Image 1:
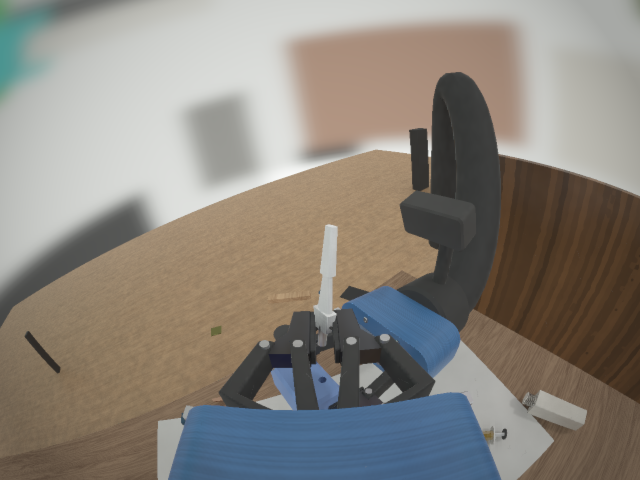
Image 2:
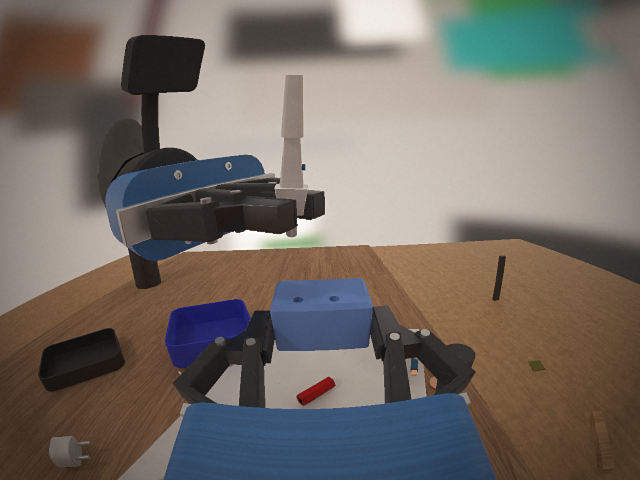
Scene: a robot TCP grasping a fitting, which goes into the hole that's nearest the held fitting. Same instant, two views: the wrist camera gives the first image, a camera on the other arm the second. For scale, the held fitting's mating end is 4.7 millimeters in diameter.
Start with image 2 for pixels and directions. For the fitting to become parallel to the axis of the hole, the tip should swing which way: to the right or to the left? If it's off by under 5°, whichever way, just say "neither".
neither

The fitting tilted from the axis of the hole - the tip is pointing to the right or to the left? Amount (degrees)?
3° left

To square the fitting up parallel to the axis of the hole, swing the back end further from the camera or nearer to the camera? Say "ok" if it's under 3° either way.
further

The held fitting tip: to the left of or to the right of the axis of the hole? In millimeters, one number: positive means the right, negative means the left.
-0.4
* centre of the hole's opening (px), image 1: [322, 379]
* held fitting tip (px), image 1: [321, 344]
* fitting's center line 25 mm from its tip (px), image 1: [325, 304]
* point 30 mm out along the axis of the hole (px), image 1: [320, 349]
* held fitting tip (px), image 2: [291, 234]
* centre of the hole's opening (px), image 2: [297, 299]
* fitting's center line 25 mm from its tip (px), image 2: [291, 178]
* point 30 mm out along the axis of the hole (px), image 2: [293, 242]
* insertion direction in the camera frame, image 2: [0.03, 0.94, 0.35]
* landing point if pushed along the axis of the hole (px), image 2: [297, 301]
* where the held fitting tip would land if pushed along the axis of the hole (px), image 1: [324, 379]
